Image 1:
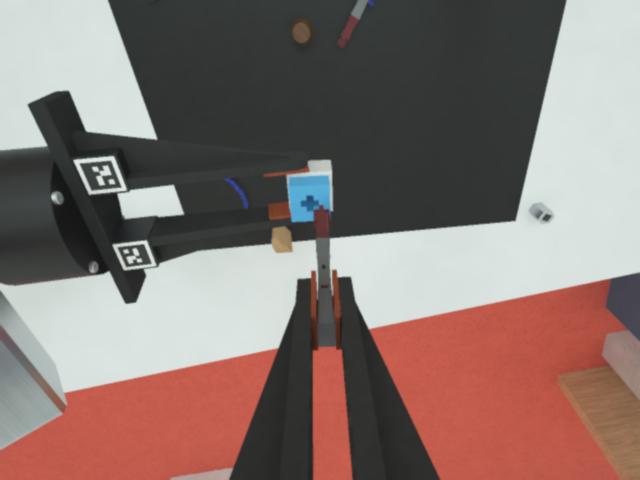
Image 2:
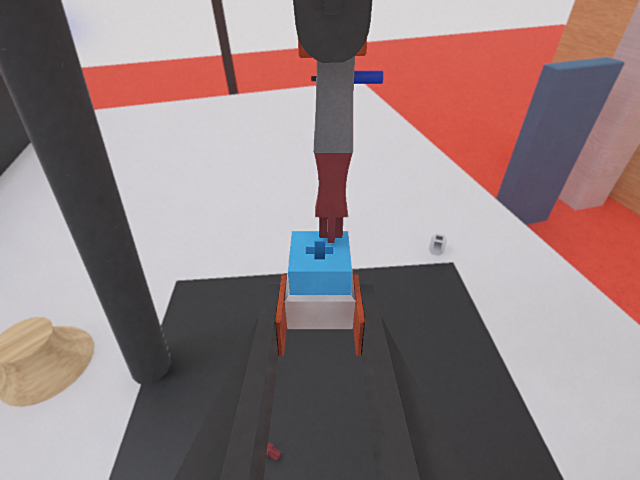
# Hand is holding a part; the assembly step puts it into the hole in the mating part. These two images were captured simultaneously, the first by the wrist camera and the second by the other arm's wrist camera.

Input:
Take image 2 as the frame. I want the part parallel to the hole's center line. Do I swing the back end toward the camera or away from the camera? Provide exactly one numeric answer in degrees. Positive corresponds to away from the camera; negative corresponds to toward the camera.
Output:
0
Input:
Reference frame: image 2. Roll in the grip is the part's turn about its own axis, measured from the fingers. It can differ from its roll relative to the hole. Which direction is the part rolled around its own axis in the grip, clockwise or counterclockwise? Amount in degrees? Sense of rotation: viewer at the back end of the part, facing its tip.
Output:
0 deg
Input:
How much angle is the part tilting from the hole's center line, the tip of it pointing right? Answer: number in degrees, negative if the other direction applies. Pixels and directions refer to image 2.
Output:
0
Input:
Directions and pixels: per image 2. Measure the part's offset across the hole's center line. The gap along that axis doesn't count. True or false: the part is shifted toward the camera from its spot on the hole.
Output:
False
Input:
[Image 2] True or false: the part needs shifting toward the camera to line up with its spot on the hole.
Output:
True
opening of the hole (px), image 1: (310, 203)
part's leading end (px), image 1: (321, 211)
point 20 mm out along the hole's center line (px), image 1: (309, 227)
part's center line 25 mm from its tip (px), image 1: (322, 242)
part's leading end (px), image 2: (330, 235)
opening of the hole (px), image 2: (319, 249)
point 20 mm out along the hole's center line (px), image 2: (319, 193)
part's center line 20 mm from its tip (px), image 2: (332, 179)
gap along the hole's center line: 1.4 mm
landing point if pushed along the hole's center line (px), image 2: (330, 239)
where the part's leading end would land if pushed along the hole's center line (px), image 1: (321, 209)
